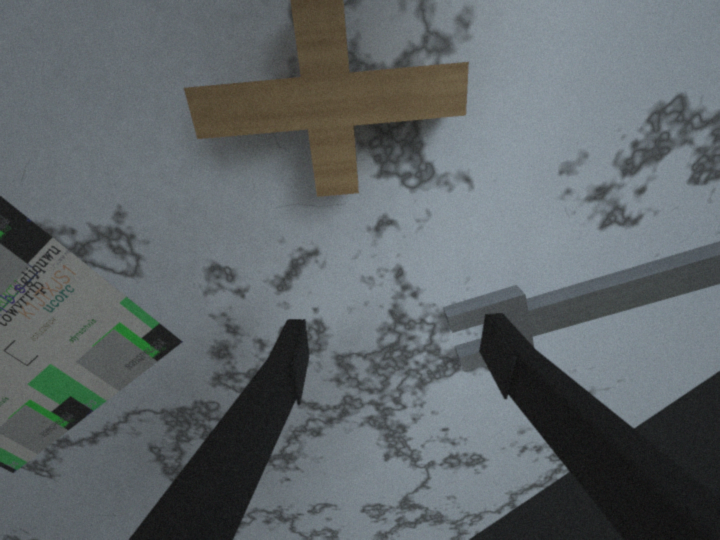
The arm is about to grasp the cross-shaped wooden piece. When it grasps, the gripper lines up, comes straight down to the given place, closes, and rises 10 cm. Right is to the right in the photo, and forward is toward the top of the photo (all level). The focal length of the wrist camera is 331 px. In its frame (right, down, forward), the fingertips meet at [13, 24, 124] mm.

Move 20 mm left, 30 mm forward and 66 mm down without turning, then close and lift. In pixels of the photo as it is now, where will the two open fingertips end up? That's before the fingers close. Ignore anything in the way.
[281, 213] and [407, 209]

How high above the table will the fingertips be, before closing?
11 mm

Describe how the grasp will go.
The fingers miss it, and close on air.

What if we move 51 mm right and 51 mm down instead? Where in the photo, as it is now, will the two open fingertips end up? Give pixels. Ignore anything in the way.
[419, 277] and [545, 273]

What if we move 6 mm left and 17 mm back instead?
[296, 374] and [460, 369]

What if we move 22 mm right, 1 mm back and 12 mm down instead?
[364, 322] and [524, 318]

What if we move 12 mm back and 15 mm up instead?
[304, 392] and [491, 386]
